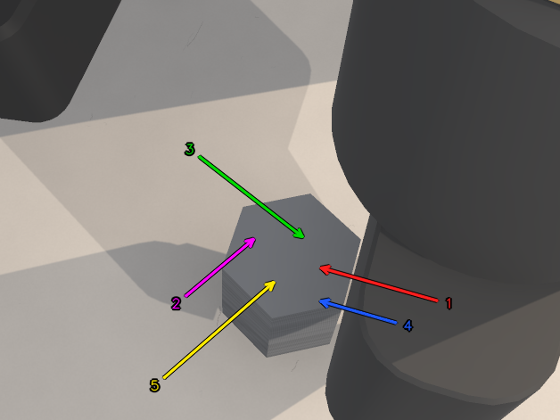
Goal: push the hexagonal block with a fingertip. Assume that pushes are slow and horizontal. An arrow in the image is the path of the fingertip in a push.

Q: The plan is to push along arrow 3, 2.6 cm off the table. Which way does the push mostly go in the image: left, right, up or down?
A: right

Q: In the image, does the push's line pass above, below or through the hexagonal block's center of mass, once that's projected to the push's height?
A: Above it

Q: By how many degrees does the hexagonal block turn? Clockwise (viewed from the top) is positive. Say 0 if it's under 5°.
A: 24
